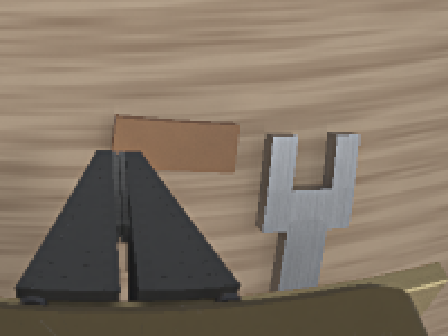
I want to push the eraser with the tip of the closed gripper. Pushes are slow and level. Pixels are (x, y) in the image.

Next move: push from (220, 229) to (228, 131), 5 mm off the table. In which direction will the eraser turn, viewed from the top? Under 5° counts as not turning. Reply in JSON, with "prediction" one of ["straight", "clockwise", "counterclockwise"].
{"prediction": "counterclockwise"}

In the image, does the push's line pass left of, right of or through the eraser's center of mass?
Right of it

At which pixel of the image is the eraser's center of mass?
(174, 144)

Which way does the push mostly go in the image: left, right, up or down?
up
